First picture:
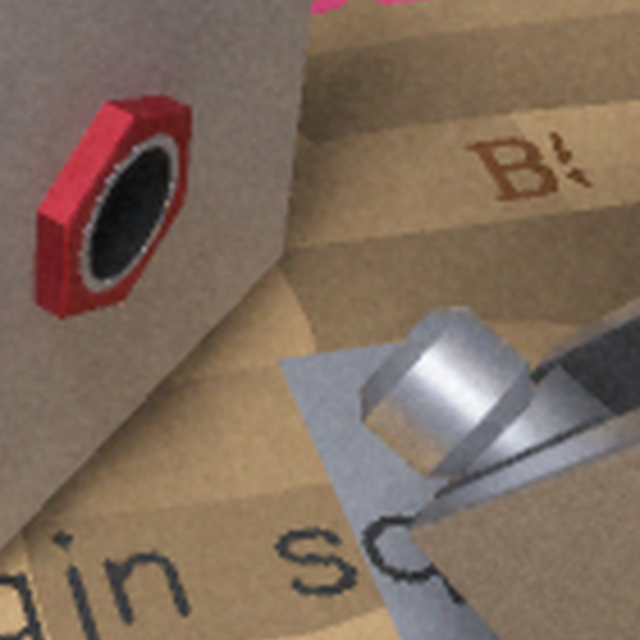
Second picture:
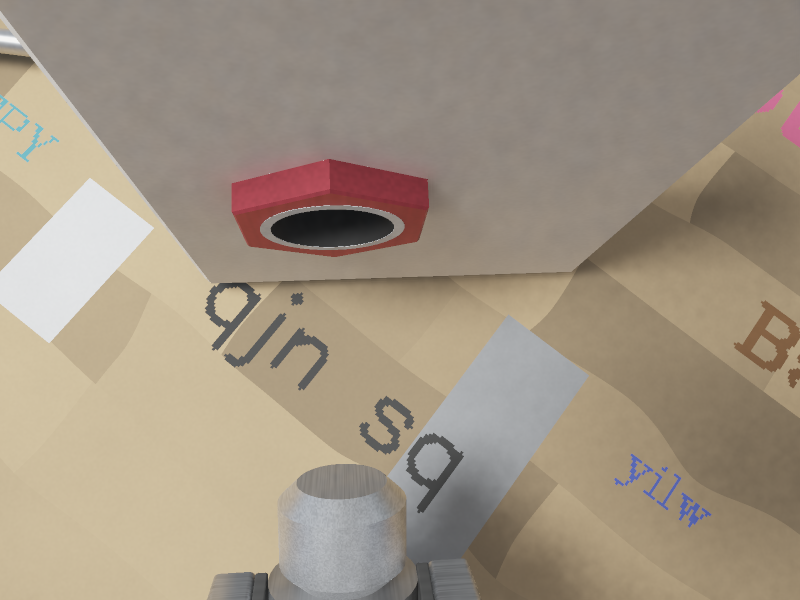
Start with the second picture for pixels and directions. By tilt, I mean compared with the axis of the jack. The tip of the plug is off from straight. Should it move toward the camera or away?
away
